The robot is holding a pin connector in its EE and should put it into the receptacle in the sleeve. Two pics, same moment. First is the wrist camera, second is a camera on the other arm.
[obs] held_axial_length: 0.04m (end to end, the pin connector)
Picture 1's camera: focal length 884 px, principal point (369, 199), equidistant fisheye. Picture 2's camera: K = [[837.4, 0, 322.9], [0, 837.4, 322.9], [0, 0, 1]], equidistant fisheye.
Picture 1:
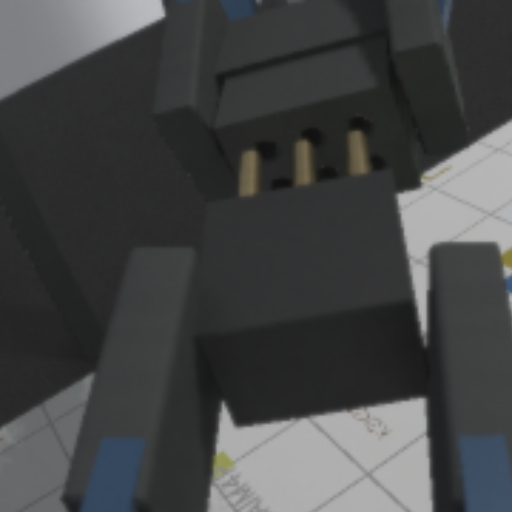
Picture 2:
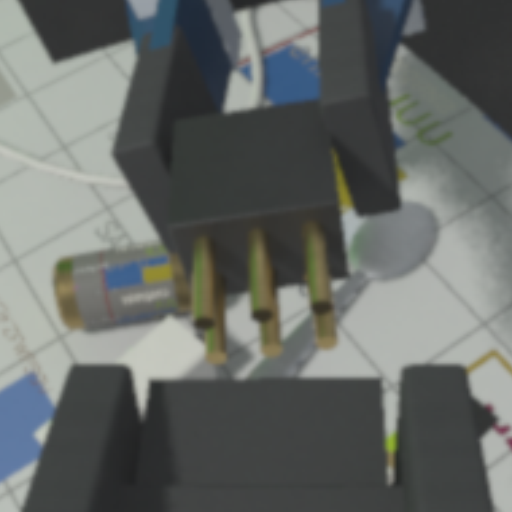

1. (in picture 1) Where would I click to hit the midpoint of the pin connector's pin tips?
(308, 171)

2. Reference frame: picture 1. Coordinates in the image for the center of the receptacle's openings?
(320, 159)

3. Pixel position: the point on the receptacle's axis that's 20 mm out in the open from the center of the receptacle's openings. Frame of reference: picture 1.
(316, 238)

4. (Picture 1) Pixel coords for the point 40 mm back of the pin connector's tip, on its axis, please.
(319, 367)

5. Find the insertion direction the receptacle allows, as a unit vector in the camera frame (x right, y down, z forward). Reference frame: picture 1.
[-0.02, -0.62, 0.79]

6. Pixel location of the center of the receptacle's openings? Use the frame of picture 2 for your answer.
(269, 423)

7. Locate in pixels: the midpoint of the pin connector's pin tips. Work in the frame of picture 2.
(266, 333)

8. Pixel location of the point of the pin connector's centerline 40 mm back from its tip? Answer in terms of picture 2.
(257, 148)

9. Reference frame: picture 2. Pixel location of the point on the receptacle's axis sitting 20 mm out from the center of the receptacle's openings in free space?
(272, 309)

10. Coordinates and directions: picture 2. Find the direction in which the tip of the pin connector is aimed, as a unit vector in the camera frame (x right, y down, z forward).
[0.08, 0.78, -0.62]

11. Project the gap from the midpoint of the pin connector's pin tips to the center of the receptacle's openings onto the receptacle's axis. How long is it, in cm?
1.1 cm

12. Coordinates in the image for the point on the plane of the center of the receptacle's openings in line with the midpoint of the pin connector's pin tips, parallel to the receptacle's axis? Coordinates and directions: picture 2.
(264, 400)

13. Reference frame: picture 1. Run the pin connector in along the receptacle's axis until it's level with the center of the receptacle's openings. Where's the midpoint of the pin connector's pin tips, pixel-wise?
(311, 131)

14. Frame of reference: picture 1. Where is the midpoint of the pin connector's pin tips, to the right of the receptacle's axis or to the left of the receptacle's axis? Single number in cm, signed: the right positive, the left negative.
-0.2

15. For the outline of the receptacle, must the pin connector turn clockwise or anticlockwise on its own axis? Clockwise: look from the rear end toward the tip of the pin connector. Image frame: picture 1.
Anticlockwise

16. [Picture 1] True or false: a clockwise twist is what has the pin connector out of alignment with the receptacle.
True

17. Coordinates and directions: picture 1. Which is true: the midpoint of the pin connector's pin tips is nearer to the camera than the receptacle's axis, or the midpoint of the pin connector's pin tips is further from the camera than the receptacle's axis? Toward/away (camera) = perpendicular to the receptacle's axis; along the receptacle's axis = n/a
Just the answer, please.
Nearer

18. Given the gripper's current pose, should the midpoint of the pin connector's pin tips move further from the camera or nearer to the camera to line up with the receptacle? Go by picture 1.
Further

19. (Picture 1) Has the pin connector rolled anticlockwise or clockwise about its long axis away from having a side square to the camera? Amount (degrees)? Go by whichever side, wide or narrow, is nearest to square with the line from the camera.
Anticlockwise, 9 degrees

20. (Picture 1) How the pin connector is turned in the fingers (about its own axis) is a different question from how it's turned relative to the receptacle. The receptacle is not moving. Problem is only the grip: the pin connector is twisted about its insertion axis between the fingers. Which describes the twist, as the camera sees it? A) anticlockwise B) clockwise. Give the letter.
A

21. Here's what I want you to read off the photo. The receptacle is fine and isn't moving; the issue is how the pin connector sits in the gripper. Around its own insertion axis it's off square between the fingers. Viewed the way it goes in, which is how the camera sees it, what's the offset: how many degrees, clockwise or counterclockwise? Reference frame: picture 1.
8 degrees counterclockwise

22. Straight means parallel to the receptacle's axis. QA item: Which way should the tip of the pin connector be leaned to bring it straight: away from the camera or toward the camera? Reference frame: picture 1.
The tip should be leaned 2° toward the camera.

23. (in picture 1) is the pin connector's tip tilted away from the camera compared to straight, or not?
yes

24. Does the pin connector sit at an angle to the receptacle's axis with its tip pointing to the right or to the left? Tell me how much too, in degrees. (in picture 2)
Right, 4 degrees

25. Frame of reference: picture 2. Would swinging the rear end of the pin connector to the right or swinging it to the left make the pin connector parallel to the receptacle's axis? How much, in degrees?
Right, 4 degrees
